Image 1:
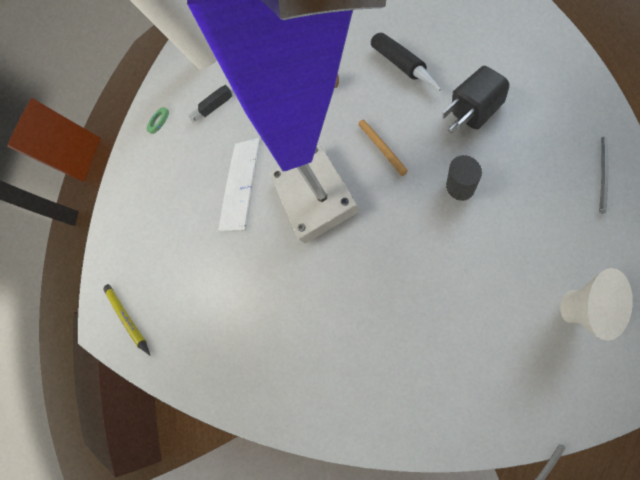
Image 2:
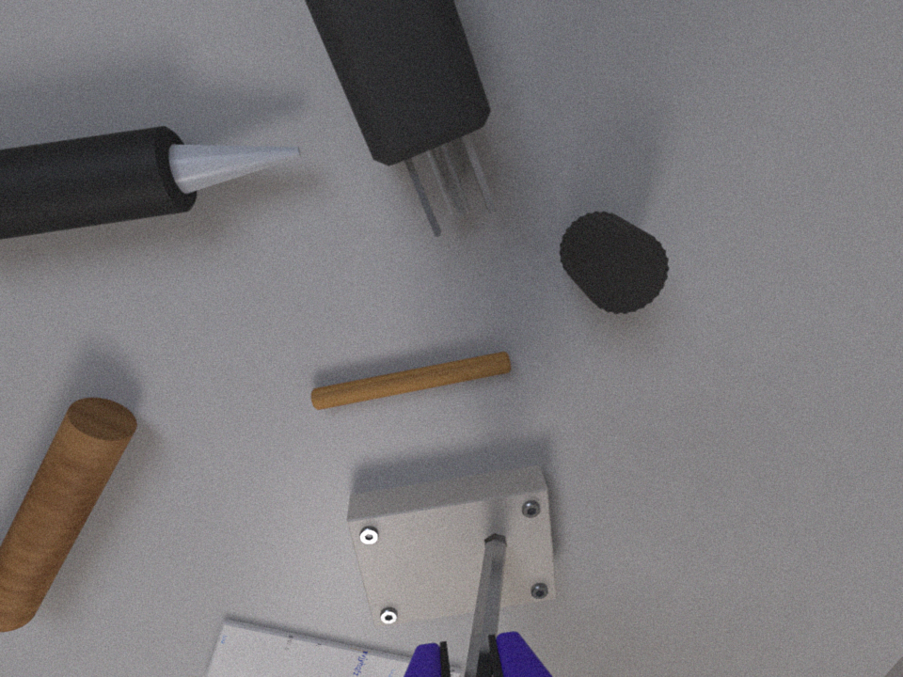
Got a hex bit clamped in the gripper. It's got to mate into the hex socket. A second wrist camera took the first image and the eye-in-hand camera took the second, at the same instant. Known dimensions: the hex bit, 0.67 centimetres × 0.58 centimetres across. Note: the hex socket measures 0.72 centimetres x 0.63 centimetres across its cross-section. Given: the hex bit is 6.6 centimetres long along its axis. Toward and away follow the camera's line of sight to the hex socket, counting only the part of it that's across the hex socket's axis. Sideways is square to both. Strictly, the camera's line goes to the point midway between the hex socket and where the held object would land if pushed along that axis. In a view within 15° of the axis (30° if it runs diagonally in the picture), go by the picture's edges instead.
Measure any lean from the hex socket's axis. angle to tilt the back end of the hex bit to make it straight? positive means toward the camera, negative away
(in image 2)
-4.8°

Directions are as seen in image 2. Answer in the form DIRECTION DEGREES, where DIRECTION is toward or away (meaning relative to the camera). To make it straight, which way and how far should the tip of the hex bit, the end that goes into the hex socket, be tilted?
toward 4.8

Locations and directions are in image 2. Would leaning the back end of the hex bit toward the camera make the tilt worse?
Yes

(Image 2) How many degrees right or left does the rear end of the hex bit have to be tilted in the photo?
12.9° right.
